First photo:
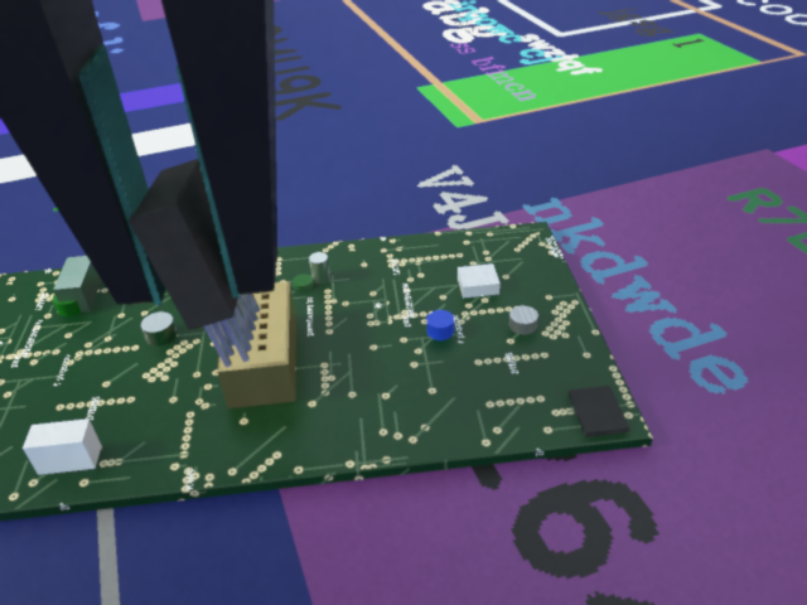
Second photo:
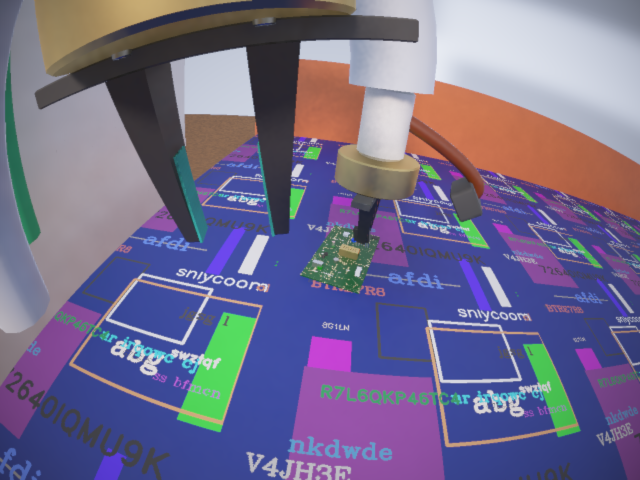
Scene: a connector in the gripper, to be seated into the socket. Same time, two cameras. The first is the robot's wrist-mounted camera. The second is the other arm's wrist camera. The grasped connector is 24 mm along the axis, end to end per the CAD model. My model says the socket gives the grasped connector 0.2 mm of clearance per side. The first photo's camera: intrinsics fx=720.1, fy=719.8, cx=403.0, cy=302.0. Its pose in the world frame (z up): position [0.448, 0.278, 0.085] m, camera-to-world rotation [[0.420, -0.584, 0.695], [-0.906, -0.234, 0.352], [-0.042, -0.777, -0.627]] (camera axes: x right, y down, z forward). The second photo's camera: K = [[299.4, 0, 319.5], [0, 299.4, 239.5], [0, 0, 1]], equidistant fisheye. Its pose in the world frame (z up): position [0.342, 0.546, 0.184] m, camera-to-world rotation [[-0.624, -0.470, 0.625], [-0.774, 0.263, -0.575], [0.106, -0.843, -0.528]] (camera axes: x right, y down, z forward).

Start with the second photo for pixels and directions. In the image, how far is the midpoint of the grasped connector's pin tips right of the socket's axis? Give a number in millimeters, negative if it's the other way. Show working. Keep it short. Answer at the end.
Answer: Lower end at (362, 245), socket at (349, 248)
Gap along the axis ≈ 7.6 mm
Pushed straight in, it lands at (361, 251)
Its miss has a component of 11.5 px right
Scale that way ≈ 0.93 px/mm
Offset = 11.5 / 0.93 = 12.4 mm
Answer: 12.4
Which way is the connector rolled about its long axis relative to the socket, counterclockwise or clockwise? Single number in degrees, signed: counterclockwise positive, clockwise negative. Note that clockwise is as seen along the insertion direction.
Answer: -1
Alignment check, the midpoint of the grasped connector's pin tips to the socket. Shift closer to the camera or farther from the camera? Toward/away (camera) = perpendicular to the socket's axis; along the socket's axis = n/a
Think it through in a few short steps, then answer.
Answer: The second photo: lower end at (362, 245), socket at (349, 248)
The first photo: lower end at (244, 336), socket at (255, 321)
Let g be the gap along the axis, d the offset away from the second photo's camera, and s the offset to the right in the second photo
s ≈ 12.3 mm
In the second photo it looks 5.5 mm out along the axis: 0.84 g + 0.54 d - 0.01 s = 5.5
In the first photo it looks -2.0 mm across the axis (right is positive): 1.0 d - 0.05 s = -2.0
Solving: g = 7.6 mm, d = -1.4 mm
Answer: Farther
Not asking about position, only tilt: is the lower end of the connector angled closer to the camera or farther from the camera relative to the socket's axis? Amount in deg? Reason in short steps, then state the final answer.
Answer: Lower end at (362, 245)
10 mm back along its center line: (362, 238)
If it were straight, that would be at (364, 237)
The difference has a component of 1.0 px closer to the camera
At about 0.49 px/mm, that's 1.0 / 0.49 = 2.0 mm
Its top leans asin(2.0 / 10) = 12° that way, so its lower end points farther from the camera
Answer: Farther, 12°
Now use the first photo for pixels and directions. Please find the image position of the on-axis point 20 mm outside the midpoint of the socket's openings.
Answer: (231, 215)
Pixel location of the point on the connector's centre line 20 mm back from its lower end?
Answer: (180, 212)
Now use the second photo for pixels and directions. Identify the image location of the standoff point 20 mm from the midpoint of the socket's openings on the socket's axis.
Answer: (352, 232)
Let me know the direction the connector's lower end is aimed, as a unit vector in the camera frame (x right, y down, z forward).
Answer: [0.12, 0.74, 0.66]
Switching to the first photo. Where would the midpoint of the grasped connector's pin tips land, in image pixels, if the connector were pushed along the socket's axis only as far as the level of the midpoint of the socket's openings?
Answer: (253, 375)
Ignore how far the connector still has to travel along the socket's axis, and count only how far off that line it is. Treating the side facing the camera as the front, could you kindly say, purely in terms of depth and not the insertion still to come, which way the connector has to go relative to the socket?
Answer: Toward the back
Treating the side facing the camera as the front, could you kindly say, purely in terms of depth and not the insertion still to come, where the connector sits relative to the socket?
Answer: In front of it
